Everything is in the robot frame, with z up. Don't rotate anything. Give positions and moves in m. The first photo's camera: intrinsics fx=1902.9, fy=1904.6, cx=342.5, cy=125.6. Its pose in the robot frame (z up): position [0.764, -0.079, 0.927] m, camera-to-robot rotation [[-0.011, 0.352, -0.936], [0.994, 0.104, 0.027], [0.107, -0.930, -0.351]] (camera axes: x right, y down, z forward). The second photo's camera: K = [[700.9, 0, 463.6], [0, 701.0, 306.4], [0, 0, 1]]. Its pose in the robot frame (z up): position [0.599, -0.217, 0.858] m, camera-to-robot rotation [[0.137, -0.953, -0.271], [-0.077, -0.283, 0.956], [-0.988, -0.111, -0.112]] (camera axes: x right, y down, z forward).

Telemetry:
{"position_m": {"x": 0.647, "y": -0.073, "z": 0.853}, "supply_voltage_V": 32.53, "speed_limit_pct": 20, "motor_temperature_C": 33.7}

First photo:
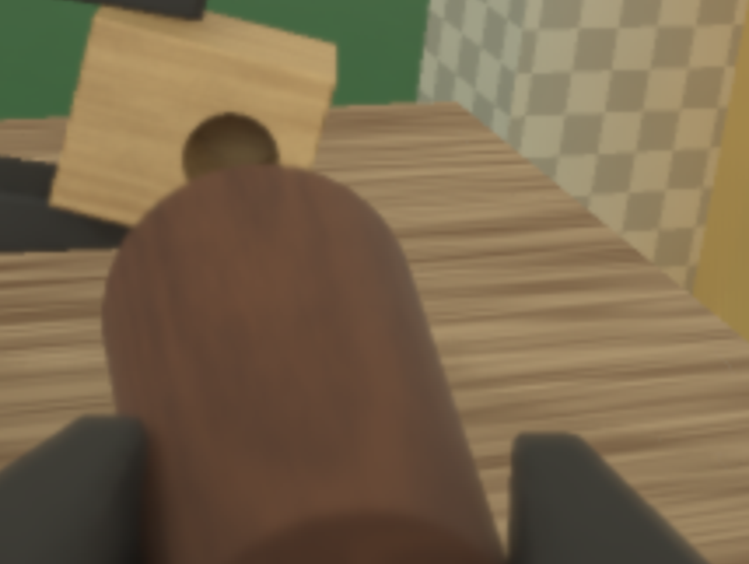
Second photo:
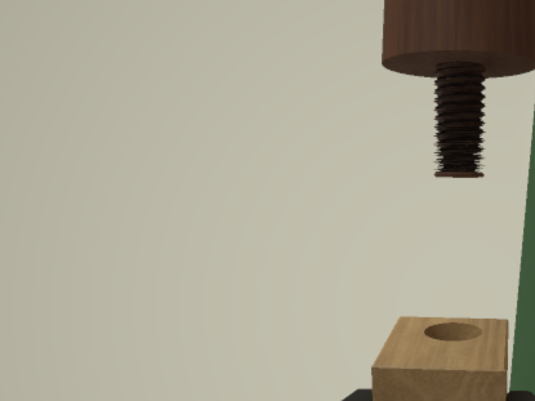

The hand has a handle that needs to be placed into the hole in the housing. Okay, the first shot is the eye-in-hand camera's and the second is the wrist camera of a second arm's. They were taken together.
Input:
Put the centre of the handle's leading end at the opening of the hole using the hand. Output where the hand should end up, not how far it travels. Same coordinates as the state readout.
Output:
{"x": 0.617, "y": -0.076, "z": 0.850}
